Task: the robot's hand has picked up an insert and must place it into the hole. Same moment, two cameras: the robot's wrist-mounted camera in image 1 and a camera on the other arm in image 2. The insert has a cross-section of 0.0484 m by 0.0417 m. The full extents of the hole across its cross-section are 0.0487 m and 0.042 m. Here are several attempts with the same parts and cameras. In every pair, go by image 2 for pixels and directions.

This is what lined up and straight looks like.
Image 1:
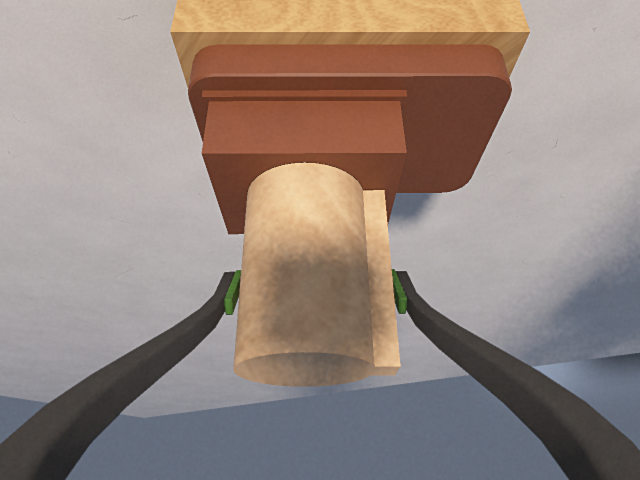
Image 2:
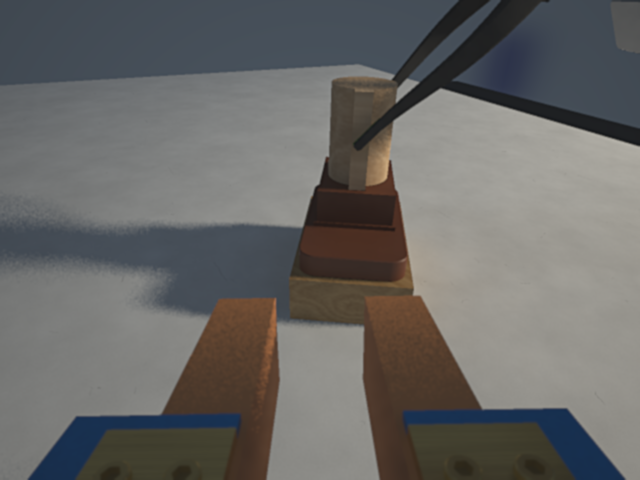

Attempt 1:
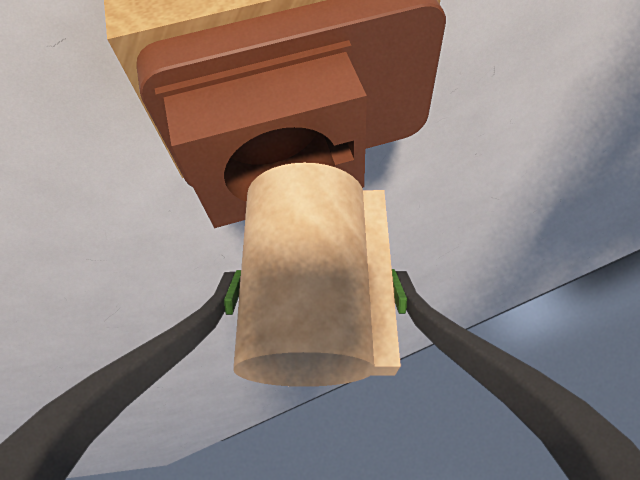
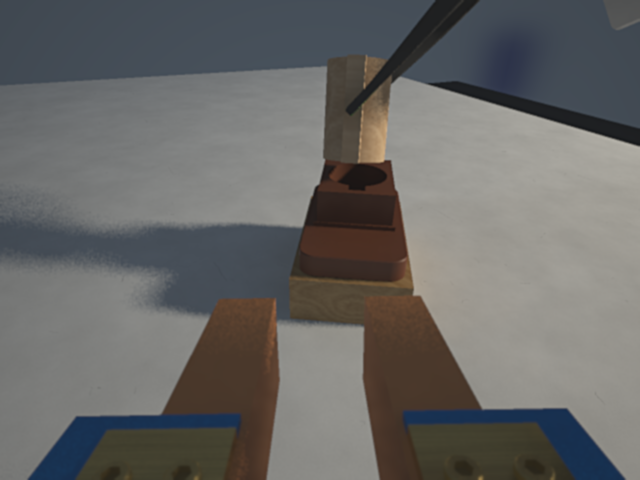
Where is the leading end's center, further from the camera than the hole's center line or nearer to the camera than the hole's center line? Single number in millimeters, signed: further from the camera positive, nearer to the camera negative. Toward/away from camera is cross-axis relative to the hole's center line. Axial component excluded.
-5
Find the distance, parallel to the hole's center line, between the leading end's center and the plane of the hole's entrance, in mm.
13 mm

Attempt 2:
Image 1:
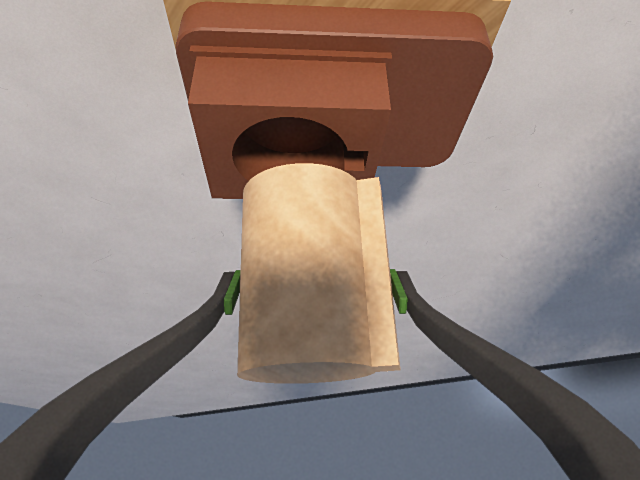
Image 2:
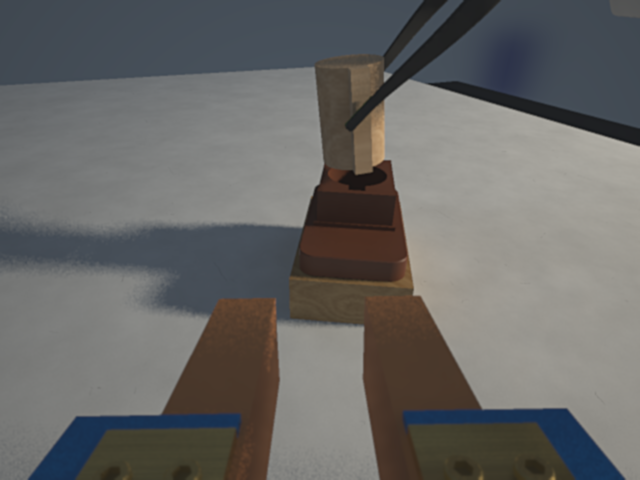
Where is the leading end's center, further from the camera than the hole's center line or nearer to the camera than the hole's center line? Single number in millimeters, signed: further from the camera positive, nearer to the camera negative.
-5
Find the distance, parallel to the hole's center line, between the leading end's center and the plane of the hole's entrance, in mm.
14 mm

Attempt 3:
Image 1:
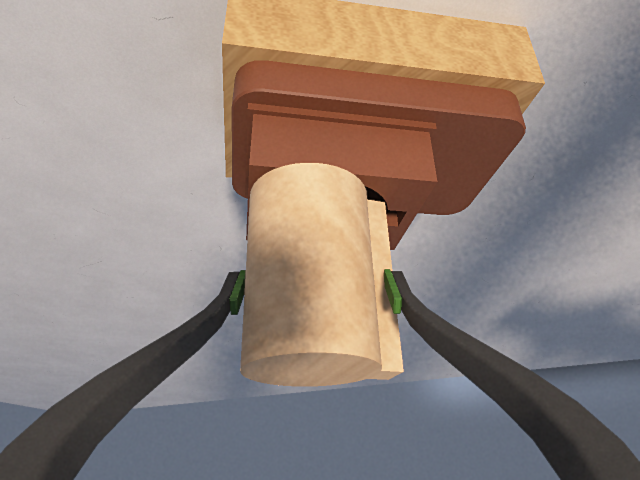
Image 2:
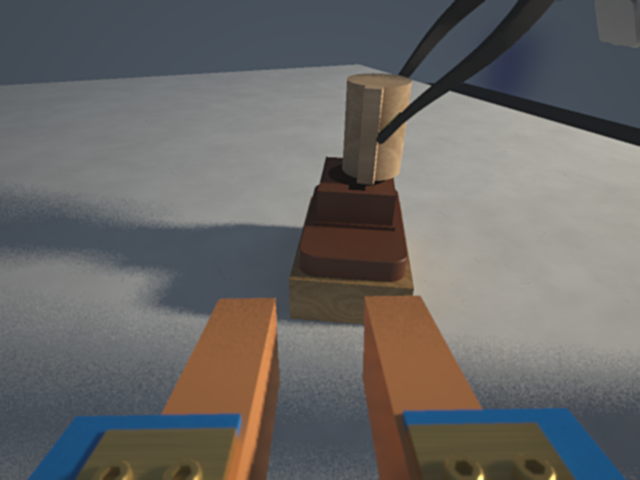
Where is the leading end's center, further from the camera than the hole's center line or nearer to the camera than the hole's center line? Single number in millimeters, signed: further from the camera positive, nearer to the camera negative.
11
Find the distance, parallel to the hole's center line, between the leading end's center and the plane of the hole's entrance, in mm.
1 mm

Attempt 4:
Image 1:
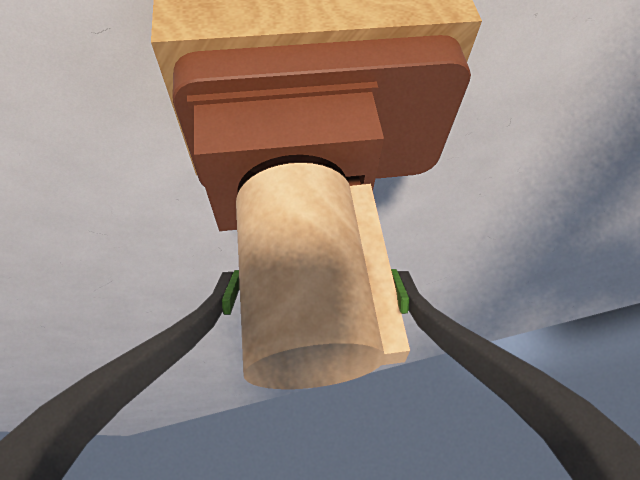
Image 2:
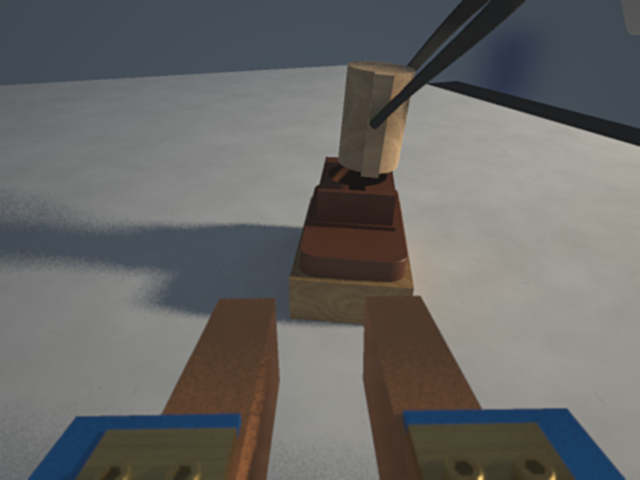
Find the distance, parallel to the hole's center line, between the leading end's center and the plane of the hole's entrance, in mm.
10 mm
